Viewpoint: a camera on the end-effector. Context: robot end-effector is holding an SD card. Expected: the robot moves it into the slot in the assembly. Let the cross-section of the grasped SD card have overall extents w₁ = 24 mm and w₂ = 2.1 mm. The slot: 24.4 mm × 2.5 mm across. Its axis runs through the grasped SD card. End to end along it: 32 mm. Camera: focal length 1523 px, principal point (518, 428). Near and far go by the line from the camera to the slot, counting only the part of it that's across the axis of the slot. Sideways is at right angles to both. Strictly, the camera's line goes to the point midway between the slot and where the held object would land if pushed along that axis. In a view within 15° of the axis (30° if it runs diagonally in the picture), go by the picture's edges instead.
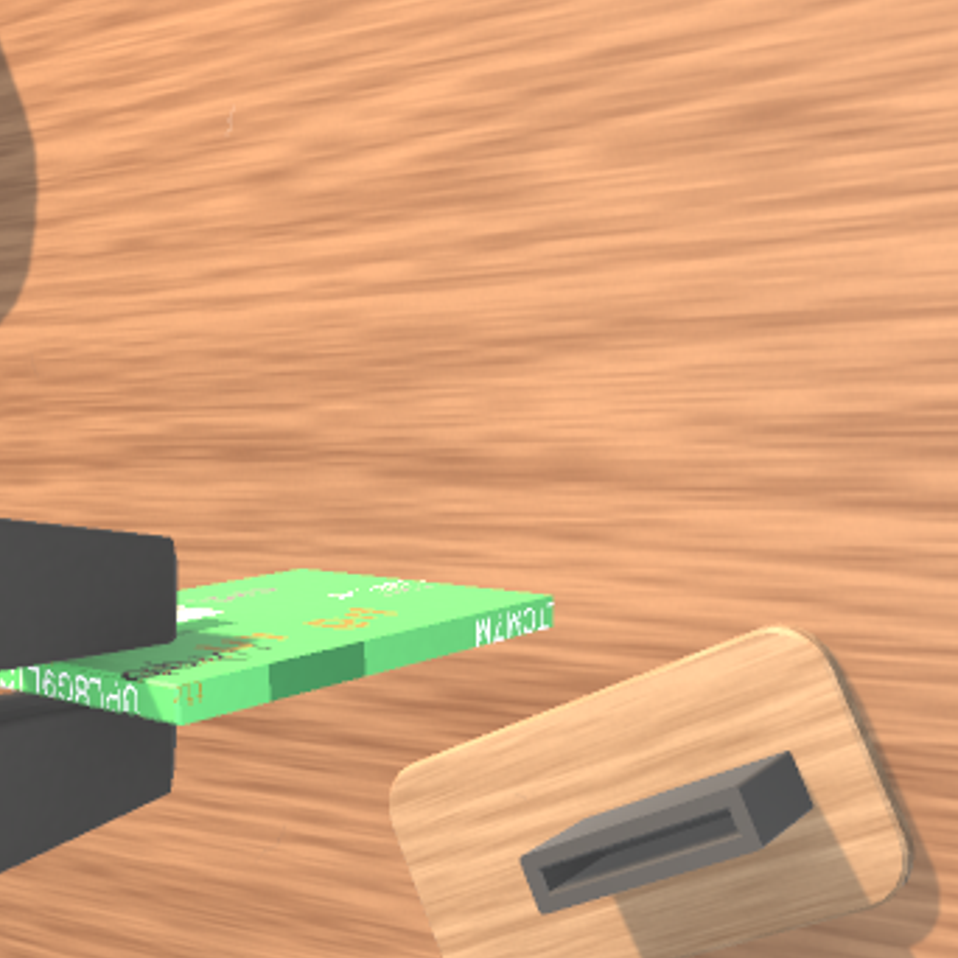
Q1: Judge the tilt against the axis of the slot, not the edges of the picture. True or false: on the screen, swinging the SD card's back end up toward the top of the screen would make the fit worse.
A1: True
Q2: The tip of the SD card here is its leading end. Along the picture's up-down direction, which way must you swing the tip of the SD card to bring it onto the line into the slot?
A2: Upward
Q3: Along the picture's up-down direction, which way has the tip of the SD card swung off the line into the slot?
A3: Downward
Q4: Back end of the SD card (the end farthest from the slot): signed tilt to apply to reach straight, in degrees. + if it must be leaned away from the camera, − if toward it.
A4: -4.7°
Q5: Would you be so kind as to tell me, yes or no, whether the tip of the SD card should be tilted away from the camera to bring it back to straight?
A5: Yes
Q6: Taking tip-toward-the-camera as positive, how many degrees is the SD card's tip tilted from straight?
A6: 4.7 degrees
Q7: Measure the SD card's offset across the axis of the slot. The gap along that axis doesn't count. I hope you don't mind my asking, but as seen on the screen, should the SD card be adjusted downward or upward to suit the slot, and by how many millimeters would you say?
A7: Downward, 27 mm
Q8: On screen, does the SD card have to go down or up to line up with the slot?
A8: Down
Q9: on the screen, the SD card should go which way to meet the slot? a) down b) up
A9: a
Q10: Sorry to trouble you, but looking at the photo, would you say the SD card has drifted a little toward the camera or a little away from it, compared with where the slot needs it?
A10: toward
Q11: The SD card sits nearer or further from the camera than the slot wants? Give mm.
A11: Nearer, 25 mm.
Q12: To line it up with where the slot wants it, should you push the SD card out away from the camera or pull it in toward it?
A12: Push out
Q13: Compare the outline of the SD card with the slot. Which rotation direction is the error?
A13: Clockwise
